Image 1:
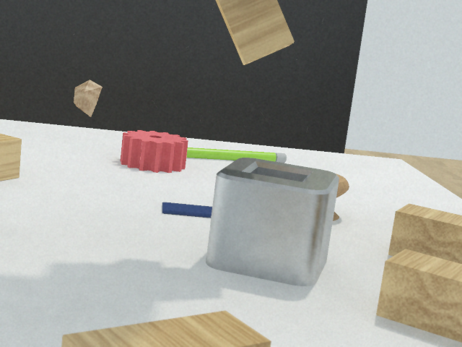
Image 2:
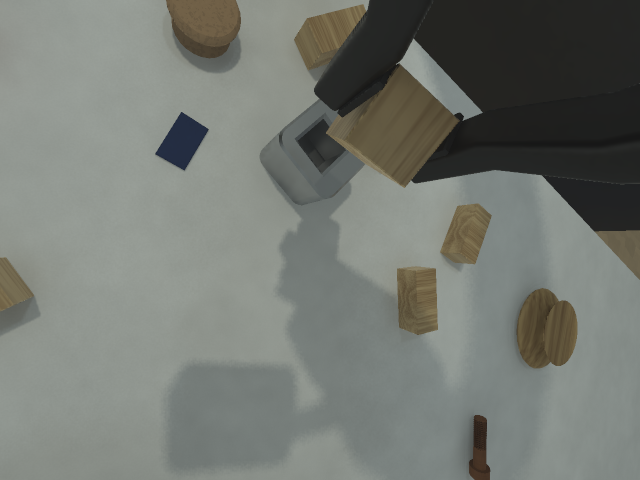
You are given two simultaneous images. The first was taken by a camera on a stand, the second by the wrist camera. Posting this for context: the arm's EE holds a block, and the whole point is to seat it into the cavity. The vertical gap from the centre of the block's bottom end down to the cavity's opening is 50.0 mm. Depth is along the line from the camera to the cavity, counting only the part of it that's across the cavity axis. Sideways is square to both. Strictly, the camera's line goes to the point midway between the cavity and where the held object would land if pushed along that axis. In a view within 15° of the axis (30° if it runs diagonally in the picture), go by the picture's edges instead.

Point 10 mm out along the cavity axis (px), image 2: x=332, y=139
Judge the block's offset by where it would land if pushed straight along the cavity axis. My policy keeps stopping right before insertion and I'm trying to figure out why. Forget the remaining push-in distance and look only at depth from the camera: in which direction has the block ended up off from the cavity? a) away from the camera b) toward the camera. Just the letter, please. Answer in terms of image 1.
a
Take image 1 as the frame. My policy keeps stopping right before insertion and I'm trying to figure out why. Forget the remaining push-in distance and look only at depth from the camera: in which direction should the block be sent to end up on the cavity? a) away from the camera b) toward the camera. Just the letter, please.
b
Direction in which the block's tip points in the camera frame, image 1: [0.40, 0.91, 0.10]
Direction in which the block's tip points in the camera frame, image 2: [-0.08, -0.38, 0.92]
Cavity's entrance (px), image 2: x=324, y=144
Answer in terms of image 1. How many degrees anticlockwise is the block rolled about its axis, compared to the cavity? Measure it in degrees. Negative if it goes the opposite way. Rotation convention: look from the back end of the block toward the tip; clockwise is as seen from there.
17
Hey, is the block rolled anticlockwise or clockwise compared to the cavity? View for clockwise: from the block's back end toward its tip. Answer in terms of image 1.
Anticlockwise
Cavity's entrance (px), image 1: x=278, y=171
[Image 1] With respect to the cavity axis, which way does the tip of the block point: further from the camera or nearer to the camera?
Nearer
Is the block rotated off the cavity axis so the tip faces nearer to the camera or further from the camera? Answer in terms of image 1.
Nearer
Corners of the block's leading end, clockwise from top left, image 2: x=357, y=86, x=397, y=120, x=365, y=163, x=325, y=132
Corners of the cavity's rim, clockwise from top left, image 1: x=246, y=171, x=258, y=162, x=308, y=171, x=300, y=180
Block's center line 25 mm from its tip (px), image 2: x=376, y=128
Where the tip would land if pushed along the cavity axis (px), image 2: x=312, y=156
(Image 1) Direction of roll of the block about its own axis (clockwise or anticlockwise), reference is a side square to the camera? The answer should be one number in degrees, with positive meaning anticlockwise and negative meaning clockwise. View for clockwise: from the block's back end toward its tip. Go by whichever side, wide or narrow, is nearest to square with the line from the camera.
5
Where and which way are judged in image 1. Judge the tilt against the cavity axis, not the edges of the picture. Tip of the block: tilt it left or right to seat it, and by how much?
Left by 31°
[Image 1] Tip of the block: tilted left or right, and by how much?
Right by 31°
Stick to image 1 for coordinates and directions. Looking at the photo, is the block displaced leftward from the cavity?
Yes
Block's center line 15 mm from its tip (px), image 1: x=254, y=21
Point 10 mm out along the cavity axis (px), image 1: x=281, y=149
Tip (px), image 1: x=268, y=54
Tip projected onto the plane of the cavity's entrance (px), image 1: x=253, y=166
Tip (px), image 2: x=361, y=126
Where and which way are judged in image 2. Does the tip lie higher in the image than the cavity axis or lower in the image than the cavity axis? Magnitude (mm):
2 mm lower
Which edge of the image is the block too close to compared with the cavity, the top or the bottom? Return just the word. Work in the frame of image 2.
bottom
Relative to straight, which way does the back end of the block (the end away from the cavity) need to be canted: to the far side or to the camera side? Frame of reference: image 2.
Far side
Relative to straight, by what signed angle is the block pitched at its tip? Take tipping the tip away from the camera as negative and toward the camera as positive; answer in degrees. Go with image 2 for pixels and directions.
-30°
